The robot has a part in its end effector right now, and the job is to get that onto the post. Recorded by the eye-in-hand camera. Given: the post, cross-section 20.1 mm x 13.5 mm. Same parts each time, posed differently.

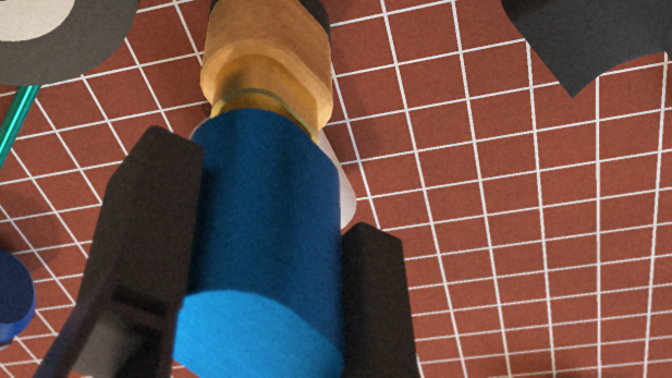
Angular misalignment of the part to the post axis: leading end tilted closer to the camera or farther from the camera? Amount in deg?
0°
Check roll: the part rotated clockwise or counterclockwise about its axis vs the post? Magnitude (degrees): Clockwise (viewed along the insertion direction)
clockwise, 2°
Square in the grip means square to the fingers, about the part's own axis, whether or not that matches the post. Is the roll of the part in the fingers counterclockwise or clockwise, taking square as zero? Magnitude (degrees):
clockwise, 20°
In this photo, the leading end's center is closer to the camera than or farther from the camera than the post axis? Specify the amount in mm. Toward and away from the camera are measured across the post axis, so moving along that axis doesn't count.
0 mm
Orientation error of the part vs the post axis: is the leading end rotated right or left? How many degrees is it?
right, 1°
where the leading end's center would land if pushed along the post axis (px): (266, 132)
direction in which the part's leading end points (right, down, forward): [0.07, -0.64, 0.76]

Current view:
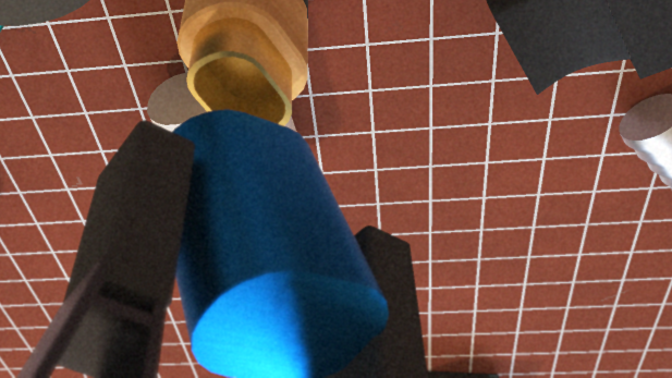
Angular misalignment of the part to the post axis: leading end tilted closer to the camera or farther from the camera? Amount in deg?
farther, 8°
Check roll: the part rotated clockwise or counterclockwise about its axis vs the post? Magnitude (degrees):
counterclockwise, 26°
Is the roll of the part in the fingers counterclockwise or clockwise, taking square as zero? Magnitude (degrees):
counterclockwise, 2°
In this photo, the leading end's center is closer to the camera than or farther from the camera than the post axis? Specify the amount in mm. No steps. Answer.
farther, 5 mm
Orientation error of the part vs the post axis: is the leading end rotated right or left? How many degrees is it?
left, 17°
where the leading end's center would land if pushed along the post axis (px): (238, 117)
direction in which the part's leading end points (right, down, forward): [-0.25, -0.56, 0.79]

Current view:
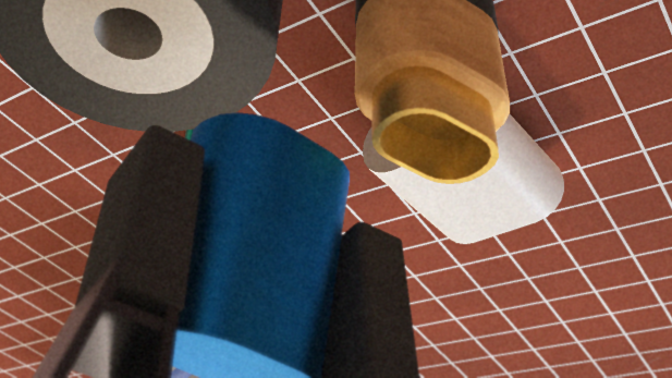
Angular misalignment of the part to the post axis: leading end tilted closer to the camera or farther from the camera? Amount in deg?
closer, 8°
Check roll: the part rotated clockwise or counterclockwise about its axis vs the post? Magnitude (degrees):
clockwise, 8°
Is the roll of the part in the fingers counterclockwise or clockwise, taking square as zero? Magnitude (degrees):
clockwise, 8°
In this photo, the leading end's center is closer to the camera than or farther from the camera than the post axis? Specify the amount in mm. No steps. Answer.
farther, 2 mm
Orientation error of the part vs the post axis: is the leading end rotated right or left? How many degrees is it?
right, 6°
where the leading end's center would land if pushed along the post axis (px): (272, 148)
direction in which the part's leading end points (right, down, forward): [0.20, -0.80, 0.56]

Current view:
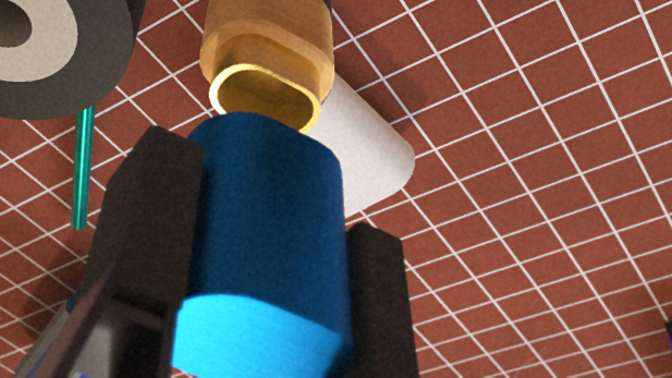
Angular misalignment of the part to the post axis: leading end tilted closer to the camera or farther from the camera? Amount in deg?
0°
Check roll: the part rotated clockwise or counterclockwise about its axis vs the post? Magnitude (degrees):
0°
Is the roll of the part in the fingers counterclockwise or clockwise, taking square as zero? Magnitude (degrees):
0°
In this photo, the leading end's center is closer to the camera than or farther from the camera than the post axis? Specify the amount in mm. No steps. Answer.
0 mm
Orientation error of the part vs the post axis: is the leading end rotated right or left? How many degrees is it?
0°
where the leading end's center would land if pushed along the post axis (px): (265, 103)
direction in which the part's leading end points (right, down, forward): [0.05, -0.65, 0.76]

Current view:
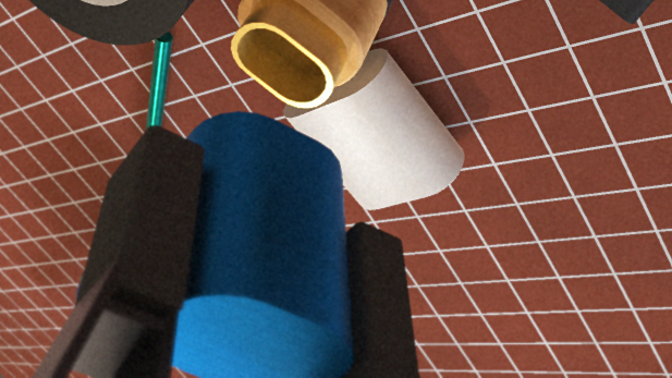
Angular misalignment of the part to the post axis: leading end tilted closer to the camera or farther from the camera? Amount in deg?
farther, 8°
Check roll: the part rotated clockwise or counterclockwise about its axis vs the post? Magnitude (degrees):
0°
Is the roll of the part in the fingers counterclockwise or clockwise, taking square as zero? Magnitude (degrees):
0°
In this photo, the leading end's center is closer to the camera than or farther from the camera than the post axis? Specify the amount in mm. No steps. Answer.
farther, 1 mm
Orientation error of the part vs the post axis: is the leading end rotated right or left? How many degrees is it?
left, 18°
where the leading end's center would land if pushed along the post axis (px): (305, 84)
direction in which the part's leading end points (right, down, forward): [0.05, -0.65, 0.76]

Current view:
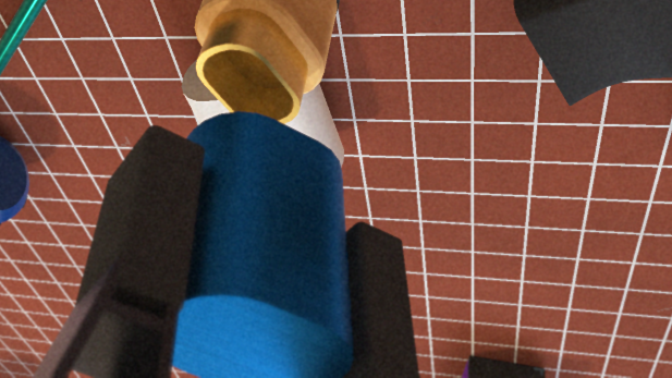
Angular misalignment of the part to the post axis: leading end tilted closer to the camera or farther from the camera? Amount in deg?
farther, 8°
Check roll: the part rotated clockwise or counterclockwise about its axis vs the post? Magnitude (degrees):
counterclockwise, 24°
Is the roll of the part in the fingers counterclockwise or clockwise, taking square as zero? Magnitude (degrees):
0°
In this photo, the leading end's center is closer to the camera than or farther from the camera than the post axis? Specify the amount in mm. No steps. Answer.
farther, 4 mm
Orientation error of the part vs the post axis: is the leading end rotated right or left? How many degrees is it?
left, 8°
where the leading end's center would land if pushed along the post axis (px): (276, 110)
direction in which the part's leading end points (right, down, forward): [0.05, -0.65, 0.76]

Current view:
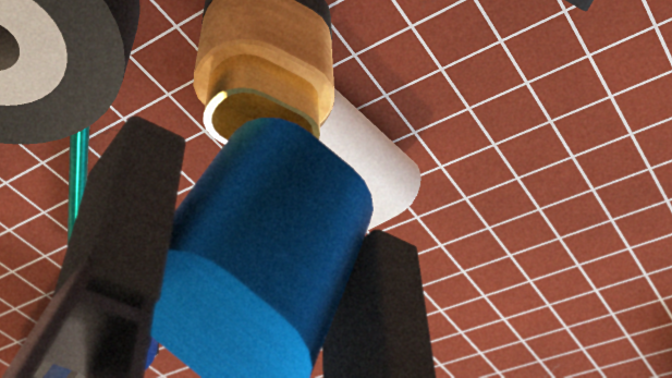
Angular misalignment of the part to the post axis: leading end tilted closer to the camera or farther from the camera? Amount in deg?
farther, 10°
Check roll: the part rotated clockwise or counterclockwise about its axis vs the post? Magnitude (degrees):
clockwise, 1°
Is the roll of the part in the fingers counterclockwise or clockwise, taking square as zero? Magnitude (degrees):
0°
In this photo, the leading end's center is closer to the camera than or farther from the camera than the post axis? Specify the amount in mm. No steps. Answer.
farther, 4 mm
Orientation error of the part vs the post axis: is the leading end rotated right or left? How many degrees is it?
right, 19°
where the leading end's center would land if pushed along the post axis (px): (296, 145)
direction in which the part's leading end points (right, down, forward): [0.37, -0.47, 0.80]

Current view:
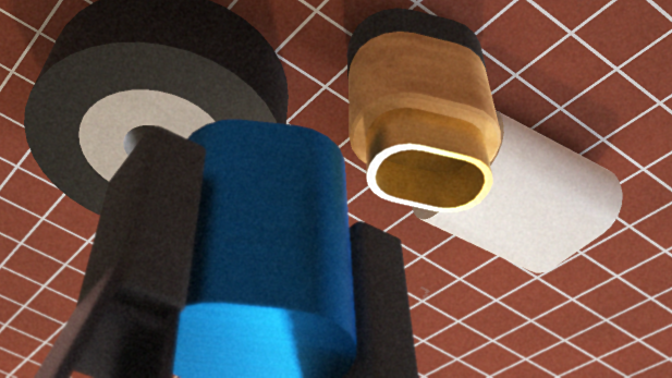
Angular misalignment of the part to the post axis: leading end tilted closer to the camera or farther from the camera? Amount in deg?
closer, 1°
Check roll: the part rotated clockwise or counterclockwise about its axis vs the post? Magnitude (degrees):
counterclockwise, 7°
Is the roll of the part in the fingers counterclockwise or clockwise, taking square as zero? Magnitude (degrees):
counterclockwise, 27°
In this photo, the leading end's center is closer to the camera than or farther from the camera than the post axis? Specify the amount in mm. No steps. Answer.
closer, 5 mm
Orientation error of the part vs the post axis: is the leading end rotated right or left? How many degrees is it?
left, 2°
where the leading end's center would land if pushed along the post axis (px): (263, 155)
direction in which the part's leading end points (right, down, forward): [0.05, -0.65, 0.76]
